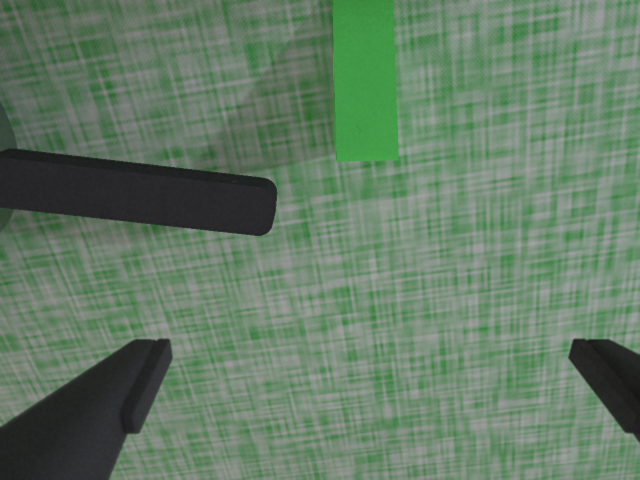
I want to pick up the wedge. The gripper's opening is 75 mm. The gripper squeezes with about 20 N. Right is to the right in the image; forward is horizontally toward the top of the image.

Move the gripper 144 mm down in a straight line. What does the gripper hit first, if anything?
The pan
